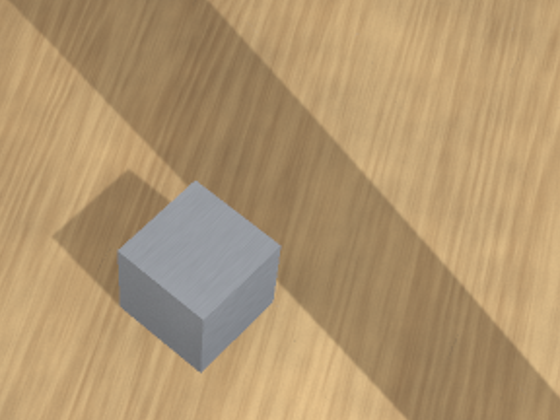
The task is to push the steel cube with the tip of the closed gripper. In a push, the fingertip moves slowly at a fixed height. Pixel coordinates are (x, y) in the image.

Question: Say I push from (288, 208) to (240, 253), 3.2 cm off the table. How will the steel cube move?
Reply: It slides, and turns clockwise by about 25° (seen from above).
